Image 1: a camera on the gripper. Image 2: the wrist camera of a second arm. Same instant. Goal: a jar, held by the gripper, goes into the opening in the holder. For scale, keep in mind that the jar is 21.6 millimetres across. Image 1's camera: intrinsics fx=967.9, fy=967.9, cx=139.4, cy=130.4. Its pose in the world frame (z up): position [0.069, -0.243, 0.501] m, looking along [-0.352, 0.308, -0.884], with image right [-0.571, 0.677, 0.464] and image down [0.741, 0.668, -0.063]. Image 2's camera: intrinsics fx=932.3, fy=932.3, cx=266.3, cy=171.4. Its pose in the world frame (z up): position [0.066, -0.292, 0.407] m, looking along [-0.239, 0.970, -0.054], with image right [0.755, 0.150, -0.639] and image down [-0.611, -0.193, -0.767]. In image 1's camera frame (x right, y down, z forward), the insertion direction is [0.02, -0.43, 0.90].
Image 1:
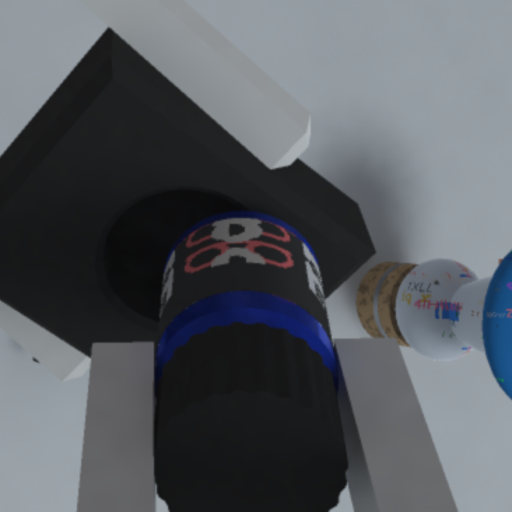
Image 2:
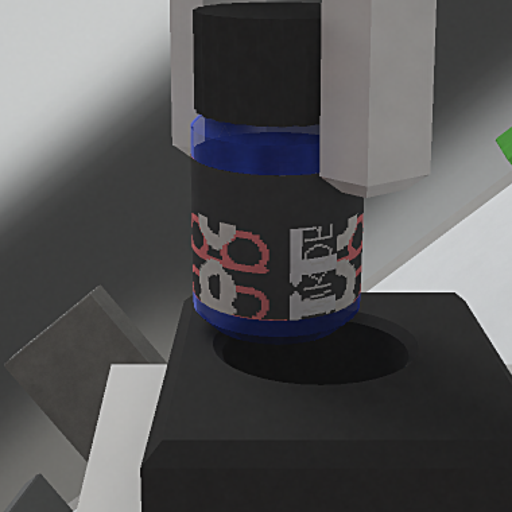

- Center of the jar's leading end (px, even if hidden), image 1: (241, 272)
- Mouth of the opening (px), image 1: (183, 264)
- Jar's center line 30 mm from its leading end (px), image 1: (246, 411)
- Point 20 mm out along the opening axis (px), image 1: (187, 353)
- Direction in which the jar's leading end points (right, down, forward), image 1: [0.08, -0.39, 0.92]
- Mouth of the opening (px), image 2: (315, 342)
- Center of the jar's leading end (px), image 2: (276, 314)
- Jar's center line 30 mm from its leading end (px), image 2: (278, 87)
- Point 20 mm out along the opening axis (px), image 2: (316, 184)
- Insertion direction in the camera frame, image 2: [0.00, 0.98, 0.20]
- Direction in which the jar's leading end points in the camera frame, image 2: [0.00, 0.96, 0.27]
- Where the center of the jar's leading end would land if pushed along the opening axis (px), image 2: (276, 323)
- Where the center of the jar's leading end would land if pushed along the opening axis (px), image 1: (240, 267)
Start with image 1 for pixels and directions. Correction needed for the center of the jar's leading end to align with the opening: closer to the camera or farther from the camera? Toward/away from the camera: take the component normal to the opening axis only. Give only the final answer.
Closer
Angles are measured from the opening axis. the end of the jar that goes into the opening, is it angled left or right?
right
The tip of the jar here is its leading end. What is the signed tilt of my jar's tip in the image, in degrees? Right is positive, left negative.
3°
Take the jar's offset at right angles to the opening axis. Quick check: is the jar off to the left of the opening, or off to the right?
It's off to the right.
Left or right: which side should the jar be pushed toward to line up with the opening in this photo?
left
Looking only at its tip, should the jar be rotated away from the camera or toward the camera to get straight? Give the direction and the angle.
Toward the camera, 3°
